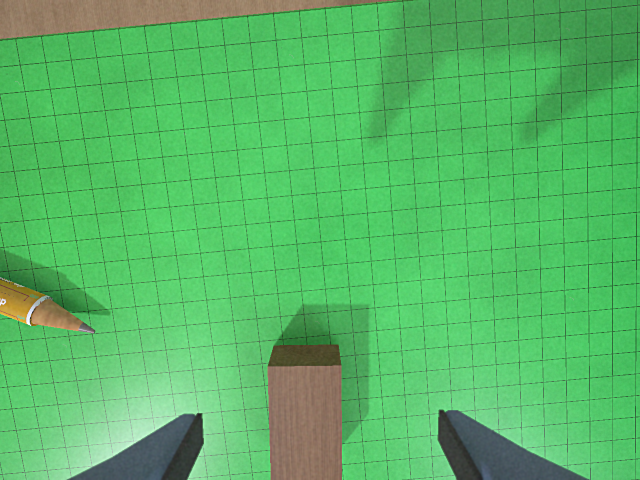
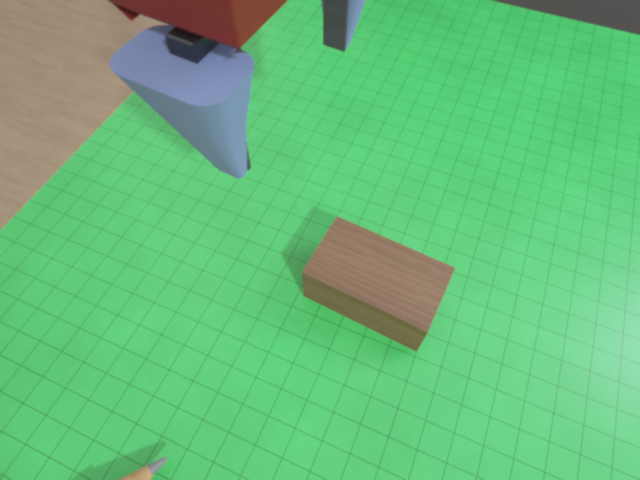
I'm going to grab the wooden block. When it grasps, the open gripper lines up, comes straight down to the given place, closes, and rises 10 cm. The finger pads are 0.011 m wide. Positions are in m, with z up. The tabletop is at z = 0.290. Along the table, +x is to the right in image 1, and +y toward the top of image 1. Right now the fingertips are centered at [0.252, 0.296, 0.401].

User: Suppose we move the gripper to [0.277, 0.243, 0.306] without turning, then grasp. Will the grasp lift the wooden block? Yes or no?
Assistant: No

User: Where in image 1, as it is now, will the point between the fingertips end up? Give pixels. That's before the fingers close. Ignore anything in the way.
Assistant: [363, 413]

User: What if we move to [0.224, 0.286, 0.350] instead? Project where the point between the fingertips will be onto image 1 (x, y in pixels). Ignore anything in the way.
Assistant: [259, 378]

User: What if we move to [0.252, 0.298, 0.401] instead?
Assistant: [320, 419]

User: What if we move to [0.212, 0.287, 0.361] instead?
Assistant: [225, 390]

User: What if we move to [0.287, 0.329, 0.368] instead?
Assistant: [409, 297]

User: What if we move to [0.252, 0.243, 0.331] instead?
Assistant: [320, 440]

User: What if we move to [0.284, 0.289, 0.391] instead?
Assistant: [415, 426]
